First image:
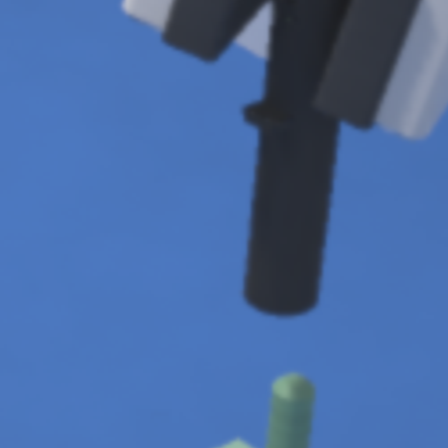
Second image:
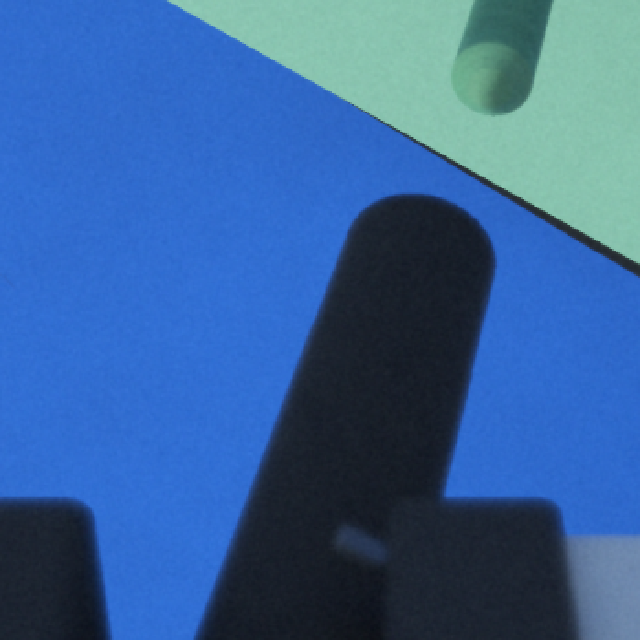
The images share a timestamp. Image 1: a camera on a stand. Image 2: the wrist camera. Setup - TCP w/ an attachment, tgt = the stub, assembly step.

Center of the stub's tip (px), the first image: (295, 380)
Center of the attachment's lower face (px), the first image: (280, 298)
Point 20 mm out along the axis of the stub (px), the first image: (310, 250)
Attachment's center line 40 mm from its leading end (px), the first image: (312, 15)
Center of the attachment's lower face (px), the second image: (420, 255)
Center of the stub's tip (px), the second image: (488, 88)
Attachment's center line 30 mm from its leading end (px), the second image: (315, 601)
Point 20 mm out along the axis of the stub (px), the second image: (441, 253)
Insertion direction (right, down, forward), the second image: [0.21, -0.62, 0.76]
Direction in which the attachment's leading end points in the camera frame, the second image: [0.21, -0.62, 0.76]
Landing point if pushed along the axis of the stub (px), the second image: (456, 138)
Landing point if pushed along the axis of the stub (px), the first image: (269, 392)
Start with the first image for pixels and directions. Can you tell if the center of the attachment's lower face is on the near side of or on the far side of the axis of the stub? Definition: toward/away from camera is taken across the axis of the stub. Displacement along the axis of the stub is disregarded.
Near side
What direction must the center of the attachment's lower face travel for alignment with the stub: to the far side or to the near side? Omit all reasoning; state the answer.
Far side
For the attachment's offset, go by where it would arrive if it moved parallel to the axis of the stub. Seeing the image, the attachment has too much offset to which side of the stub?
The left
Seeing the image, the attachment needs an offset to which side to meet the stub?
The right
